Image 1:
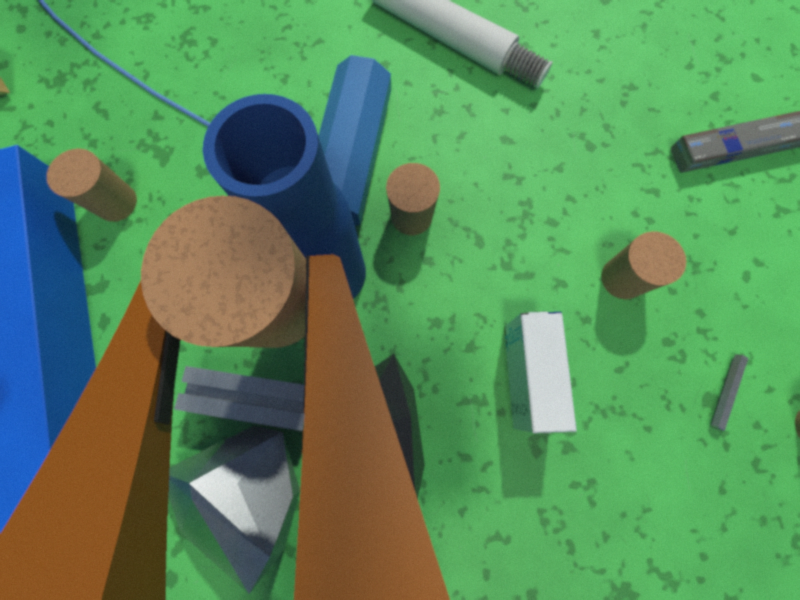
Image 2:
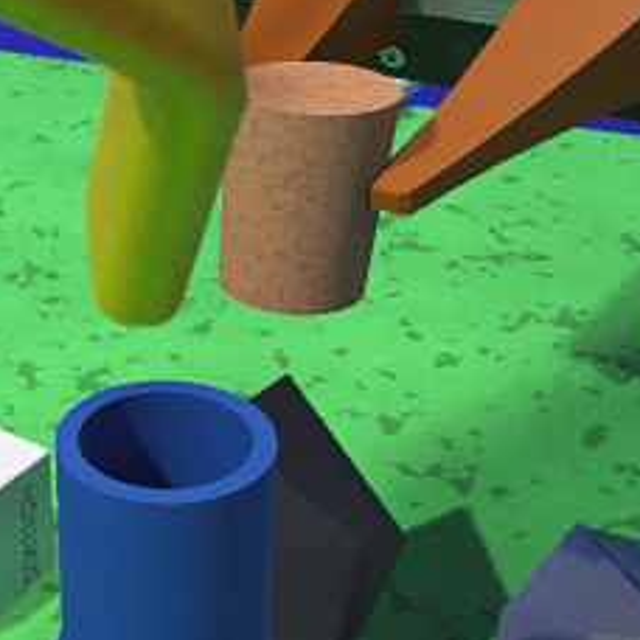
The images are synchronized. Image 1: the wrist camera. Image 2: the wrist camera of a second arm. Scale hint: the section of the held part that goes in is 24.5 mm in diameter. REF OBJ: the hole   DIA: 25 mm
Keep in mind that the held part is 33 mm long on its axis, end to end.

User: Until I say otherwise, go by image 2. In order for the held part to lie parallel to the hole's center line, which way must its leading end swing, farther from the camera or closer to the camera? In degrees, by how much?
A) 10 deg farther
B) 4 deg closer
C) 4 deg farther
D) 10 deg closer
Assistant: C

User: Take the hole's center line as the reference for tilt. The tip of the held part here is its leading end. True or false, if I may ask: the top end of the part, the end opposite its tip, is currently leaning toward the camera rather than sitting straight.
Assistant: False

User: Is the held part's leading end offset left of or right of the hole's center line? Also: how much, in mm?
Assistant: Right, 18 mm

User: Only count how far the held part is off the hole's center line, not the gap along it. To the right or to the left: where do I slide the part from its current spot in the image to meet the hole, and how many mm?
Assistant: To the left, 18 mm

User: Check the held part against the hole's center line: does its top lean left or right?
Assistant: Right

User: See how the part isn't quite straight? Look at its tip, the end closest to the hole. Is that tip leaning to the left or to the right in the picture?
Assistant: Left

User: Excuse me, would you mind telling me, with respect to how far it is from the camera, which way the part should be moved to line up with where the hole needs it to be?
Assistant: Nearer the camera

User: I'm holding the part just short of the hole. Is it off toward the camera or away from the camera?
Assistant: It's off away from the camera.

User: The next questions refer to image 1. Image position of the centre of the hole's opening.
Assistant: (260, 143)

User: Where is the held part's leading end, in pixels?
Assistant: (275, 299)

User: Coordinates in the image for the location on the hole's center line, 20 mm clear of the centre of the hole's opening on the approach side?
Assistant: (232, 92)

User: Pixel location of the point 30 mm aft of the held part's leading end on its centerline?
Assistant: (225, 273)

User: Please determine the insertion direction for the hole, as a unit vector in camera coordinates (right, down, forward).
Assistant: [0.01, 0.24, 0.97]

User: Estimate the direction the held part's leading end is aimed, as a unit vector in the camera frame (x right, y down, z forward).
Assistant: [0.02, 0.15, 0.99]

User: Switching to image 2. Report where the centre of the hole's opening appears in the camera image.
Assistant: (164, 438)

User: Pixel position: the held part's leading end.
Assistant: (290, 283)

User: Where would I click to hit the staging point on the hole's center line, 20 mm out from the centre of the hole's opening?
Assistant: (165, 317)

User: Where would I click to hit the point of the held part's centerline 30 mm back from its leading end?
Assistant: (311, 106)

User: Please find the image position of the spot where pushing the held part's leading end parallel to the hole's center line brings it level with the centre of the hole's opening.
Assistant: (289, 300)

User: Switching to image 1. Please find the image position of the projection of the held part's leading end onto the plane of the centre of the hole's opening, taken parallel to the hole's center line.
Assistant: (279, 302)

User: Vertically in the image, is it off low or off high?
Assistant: Low

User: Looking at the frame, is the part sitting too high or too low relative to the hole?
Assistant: Too low

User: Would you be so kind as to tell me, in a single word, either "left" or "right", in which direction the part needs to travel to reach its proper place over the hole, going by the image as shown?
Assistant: left
